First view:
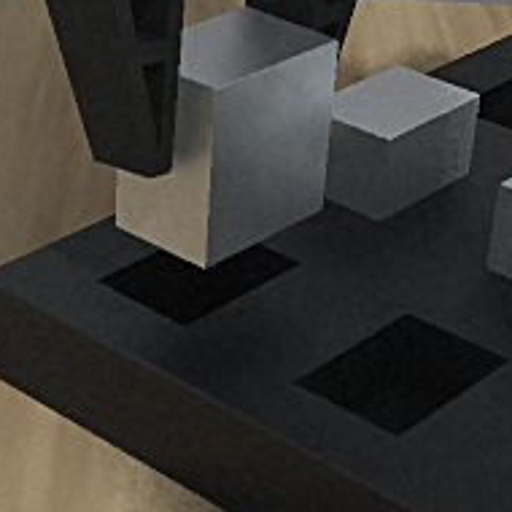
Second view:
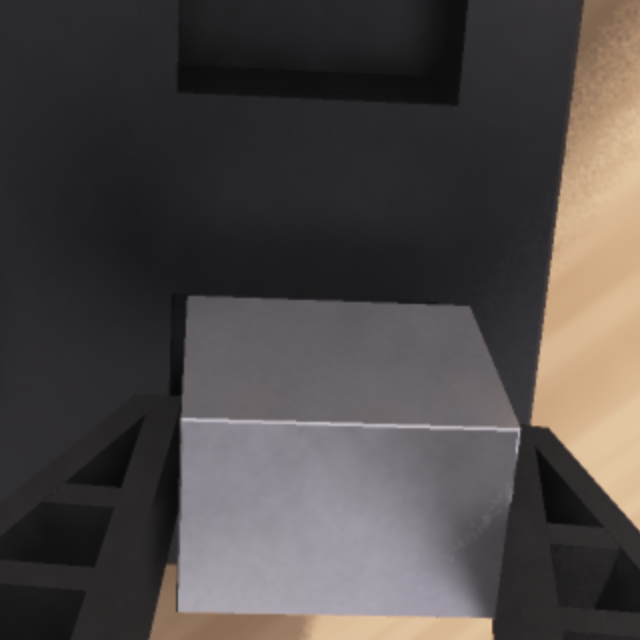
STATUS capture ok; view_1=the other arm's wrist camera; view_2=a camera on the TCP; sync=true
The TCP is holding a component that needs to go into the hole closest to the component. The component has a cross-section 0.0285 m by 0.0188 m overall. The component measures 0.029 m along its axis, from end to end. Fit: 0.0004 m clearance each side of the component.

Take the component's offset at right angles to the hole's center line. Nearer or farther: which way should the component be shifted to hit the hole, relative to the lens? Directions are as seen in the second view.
Farther

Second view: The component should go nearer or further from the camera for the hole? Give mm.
Further, 4.5 mm.

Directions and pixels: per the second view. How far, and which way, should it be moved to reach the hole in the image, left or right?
2.3 mm left

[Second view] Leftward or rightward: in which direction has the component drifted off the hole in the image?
Rightward
